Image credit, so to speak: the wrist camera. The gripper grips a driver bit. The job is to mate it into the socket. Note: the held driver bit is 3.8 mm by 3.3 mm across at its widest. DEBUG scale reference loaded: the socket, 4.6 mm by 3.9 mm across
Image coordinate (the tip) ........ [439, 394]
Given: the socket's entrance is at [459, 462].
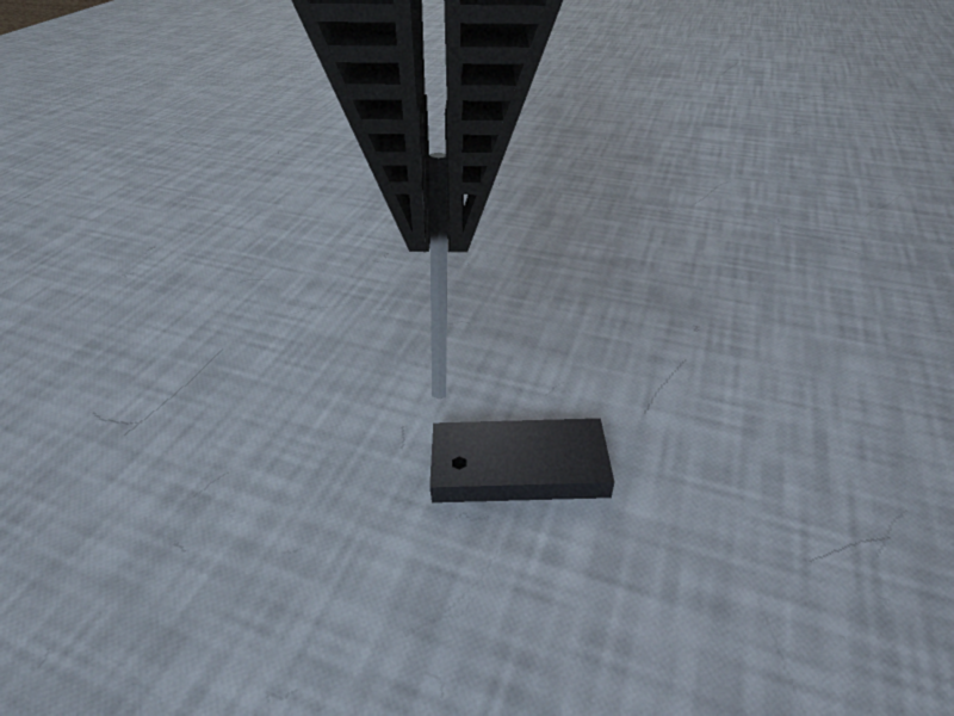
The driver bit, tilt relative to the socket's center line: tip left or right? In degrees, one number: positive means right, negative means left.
-4
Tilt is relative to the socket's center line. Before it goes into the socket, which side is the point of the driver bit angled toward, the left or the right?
It's angled toward the left.
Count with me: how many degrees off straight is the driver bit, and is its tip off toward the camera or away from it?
7 degrees, toward the camera.
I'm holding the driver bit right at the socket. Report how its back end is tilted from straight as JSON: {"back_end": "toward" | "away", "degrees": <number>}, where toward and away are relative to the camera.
{"back_end": "away", "degrees": 7}
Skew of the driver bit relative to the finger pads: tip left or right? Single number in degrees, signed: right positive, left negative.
-1
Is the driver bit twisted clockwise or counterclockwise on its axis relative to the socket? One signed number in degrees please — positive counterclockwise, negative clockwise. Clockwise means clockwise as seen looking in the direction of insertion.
-1
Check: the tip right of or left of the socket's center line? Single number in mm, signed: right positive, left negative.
-3
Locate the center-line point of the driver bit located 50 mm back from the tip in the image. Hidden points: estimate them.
[438, 186]
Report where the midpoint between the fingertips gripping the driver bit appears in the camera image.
[439, 238]
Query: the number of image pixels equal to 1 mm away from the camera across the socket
3.0
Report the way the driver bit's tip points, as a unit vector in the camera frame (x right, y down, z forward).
[-0.03, 0.81, 0.58]
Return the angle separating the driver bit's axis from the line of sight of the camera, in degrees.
51 deg
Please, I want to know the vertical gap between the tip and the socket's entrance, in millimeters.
26 mm
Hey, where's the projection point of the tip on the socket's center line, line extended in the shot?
[453, 394]
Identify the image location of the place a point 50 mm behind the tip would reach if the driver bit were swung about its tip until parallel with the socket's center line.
[419, 200]
